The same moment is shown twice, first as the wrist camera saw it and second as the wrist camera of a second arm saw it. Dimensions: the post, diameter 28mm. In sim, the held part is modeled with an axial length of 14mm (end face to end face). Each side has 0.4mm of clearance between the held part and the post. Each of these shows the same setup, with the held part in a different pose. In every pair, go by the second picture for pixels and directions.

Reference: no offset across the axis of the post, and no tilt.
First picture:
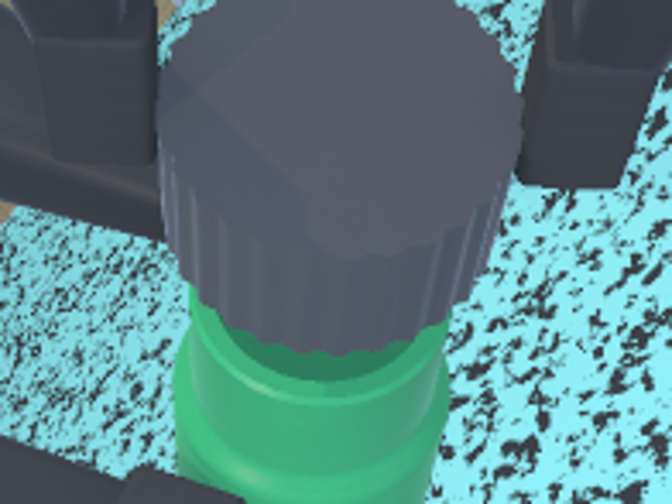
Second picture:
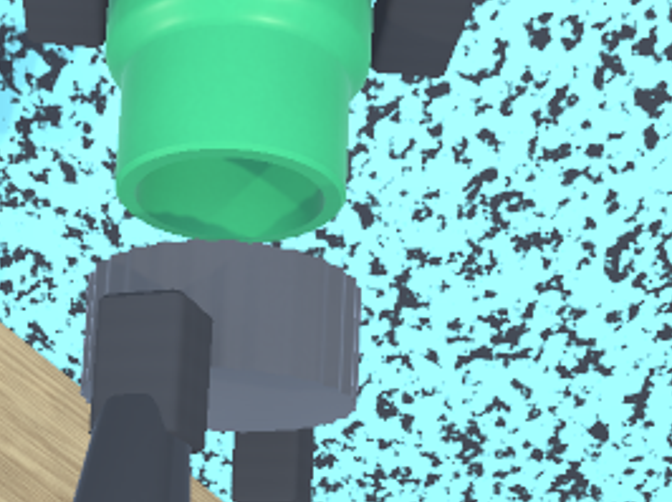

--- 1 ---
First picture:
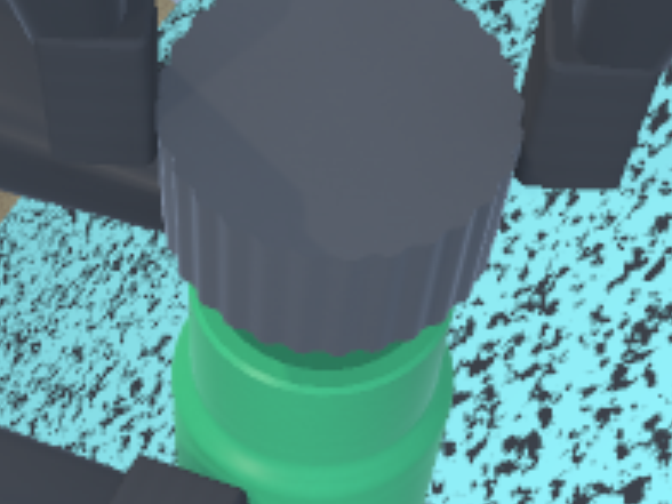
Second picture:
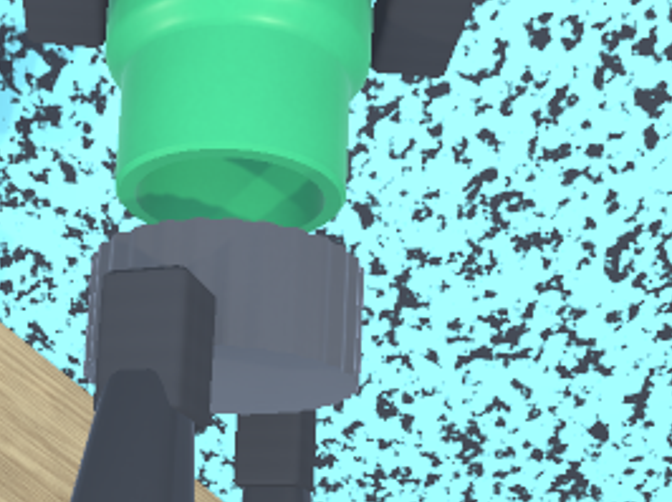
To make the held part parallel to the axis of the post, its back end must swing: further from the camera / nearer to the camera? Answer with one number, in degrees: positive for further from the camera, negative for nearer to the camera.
-0.1
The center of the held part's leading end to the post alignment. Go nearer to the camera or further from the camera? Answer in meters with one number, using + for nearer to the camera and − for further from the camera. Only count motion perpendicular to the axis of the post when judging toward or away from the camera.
-0.0001
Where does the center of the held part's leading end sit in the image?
(227, 272)
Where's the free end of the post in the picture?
(229, 200)
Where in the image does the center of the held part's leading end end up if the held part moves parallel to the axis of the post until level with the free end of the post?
(231, 200)
